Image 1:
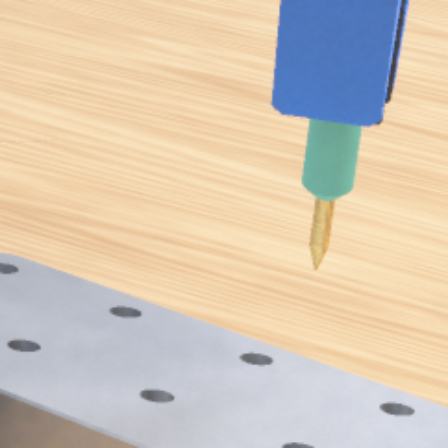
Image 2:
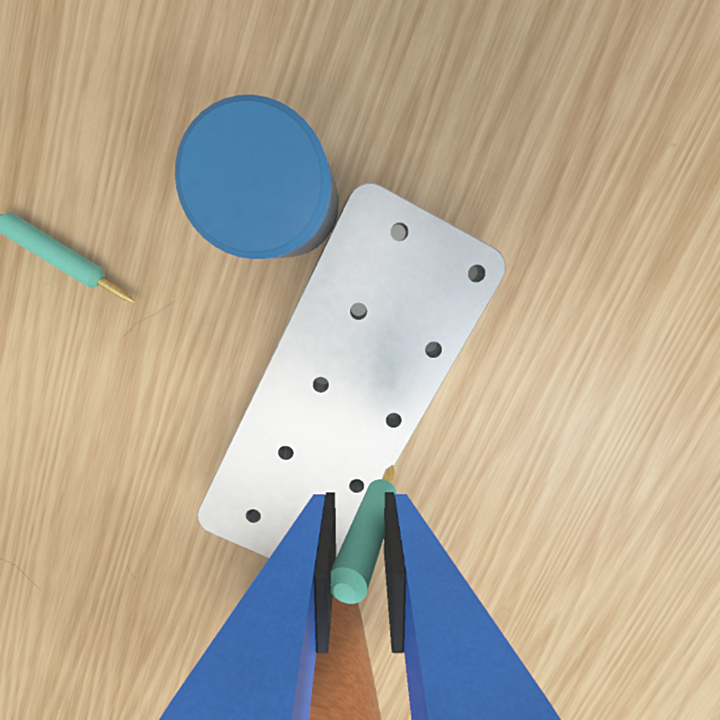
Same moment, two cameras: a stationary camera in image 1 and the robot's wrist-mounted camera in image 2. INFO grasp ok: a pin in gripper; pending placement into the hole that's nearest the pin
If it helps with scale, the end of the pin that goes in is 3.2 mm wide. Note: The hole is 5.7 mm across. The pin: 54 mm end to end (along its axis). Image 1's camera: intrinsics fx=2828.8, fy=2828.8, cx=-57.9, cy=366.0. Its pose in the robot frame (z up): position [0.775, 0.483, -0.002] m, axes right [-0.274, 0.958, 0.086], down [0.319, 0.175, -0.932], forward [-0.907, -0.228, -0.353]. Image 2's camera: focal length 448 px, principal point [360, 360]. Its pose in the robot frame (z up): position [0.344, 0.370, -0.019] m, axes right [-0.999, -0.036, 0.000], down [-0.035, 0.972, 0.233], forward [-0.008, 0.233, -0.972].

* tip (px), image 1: [315, 269]
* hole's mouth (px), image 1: [256, 359]
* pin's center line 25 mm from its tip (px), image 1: [333, 137]
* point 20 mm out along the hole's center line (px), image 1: [271, 246]
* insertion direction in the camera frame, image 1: [-0.09, 0.93, 0.35]
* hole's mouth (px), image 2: [393, 420]
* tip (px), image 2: [392, 465]
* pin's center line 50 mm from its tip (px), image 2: [349, 578]
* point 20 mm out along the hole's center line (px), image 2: [398, 444]
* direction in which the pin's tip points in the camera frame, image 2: [0.24, -0.24, 0.94]
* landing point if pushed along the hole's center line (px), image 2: [388, 441]
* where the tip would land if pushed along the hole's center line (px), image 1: [301, 369]
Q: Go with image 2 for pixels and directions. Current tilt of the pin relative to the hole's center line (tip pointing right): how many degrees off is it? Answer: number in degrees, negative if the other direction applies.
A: 14
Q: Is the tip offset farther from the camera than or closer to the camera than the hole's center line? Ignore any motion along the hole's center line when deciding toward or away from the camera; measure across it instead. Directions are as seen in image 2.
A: farther
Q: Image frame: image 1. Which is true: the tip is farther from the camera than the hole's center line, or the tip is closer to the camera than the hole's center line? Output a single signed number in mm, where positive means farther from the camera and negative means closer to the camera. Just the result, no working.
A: -2
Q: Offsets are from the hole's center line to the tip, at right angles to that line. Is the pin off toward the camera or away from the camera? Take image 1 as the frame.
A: toward the camera
